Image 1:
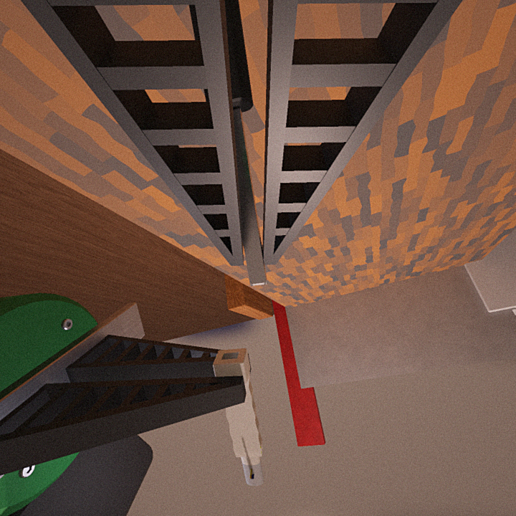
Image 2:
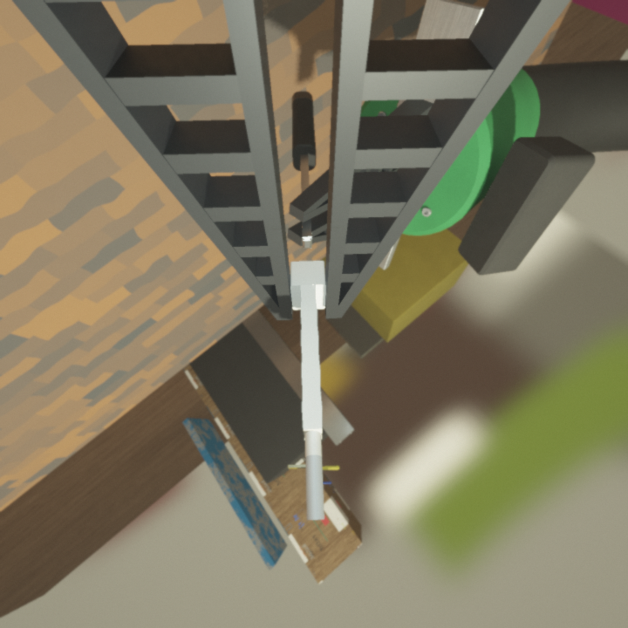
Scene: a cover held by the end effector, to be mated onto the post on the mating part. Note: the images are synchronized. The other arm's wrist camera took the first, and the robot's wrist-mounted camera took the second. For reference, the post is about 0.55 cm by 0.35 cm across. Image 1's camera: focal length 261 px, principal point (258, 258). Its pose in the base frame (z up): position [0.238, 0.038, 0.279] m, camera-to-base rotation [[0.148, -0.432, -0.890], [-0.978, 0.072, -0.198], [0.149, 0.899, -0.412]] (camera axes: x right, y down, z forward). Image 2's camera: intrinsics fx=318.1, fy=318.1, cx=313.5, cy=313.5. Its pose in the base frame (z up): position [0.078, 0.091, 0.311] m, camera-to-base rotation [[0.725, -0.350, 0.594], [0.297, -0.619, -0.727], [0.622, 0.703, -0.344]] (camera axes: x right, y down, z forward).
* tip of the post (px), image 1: (258, 284)
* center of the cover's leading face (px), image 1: (230, 355)
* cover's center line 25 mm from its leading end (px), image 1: (241, 412)
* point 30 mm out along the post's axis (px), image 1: (271, 362)
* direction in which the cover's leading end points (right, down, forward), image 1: [-0.15, -0.96, -0.22]
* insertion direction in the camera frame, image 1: [-0.15, -0.96, -0.22]
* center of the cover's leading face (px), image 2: (307, 273)
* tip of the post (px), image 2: (307, 244)
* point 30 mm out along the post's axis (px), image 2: (309, 312)
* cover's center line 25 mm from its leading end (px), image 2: (310, 352)
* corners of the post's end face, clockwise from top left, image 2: (302, 239), (311, 238), (311, 249), (303, 249)
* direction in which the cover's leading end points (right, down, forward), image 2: [-0.04, -0.84, 0.53]
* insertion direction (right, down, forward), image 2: [-0.04, -0.84, 0.54]
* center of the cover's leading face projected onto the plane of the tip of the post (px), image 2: (305, 212)
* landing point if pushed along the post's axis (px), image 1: (217, 288)

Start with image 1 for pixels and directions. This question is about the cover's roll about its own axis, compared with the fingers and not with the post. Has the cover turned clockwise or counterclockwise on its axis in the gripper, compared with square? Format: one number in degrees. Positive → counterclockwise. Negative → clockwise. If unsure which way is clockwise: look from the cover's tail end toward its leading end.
0

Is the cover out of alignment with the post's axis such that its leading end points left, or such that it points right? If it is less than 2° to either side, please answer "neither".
neither

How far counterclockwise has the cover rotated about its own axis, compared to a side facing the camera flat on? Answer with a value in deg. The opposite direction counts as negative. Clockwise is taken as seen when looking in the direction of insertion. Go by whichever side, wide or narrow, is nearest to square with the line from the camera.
18

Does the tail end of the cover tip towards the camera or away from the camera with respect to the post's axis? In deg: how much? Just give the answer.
0°

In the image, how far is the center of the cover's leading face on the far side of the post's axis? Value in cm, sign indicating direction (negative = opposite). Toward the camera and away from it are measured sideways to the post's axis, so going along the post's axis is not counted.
0.35

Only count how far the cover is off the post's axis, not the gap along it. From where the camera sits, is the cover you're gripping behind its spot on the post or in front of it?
Behind
